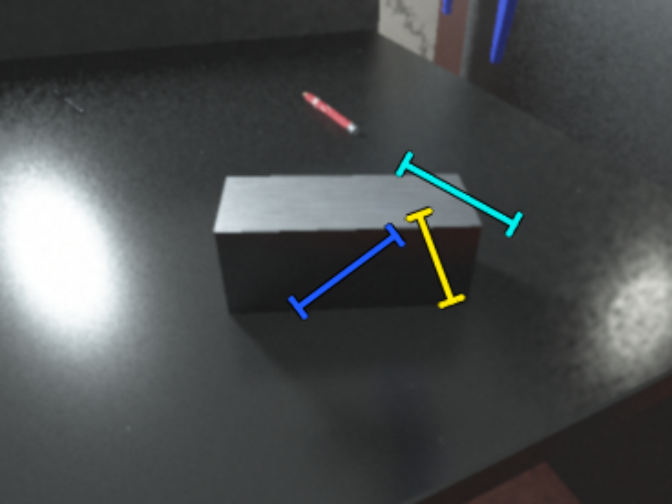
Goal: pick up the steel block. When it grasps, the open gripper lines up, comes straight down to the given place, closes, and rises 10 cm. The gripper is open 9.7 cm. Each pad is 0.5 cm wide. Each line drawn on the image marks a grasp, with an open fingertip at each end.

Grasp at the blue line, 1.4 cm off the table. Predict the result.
A finger hits the steel block on the way in.
